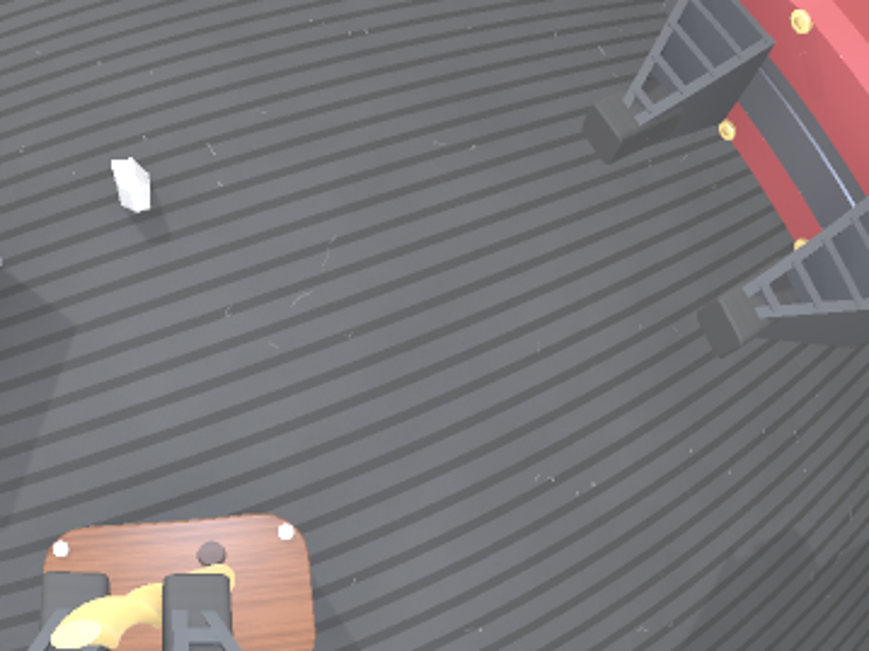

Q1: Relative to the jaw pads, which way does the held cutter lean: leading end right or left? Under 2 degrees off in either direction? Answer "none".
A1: Right
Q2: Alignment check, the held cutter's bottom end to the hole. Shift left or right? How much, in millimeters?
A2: Left, 1.6 mm
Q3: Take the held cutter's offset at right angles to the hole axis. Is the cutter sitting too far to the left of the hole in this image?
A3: No
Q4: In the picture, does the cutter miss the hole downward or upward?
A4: It misses downward in the picture.
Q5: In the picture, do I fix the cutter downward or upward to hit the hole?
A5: Fix it upward in the picture.
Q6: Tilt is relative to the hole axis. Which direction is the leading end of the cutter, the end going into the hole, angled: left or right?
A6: right
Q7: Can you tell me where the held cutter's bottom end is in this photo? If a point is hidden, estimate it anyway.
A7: (220, 579)
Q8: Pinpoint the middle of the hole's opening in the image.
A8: (211, 555)
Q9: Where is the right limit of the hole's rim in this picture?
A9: (226, 555)
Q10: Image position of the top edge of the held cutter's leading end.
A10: (220, 566)
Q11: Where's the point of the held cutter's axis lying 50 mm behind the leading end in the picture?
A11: (143, 610)
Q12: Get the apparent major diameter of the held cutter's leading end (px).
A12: 25 px
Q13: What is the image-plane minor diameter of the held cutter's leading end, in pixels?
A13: 24 px
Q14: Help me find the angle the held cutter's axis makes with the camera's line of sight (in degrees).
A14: 15 degrees
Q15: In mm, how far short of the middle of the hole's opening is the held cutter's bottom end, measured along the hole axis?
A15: Unclear from nearly end-on: roughly 17 to 35 mm. A side view would help.
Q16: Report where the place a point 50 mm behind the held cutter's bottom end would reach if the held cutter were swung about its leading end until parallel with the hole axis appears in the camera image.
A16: (228, 610)
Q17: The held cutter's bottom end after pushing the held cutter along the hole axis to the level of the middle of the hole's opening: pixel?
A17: (218, 570)
